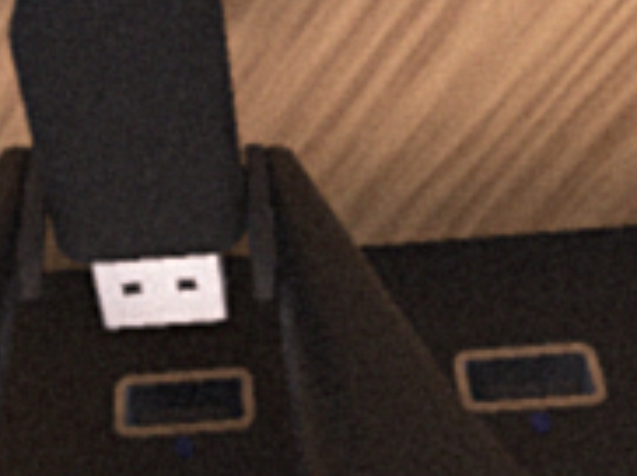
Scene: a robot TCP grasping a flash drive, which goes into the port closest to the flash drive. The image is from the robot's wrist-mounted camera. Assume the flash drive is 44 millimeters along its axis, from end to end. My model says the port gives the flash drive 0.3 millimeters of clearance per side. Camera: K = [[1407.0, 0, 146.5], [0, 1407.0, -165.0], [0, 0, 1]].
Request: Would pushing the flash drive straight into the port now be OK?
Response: Yes. It's lined up and straight, so push it straight in.
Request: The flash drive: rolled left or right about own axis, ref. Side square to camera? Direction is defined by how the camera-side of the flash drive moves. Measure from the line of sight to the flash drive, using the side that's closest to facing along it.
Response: left
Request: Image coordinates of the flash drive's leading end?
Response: x=166, y=305
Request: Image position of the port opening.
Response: x=183, y=402
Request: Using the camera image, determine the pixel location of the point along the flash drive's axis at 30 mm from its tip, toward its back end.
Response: x=127, y=84
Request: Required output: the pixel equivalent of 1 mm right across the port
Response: 9.5
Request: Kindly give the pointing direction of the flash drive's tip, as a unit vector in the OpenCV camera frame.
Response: [0.12, 0.83, 0.55]
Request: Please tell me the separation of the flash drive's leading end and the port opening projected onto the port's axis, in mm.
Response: 16 mm
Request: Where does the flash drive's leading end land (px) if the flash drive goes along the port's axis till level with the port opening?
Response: x=184, y=402
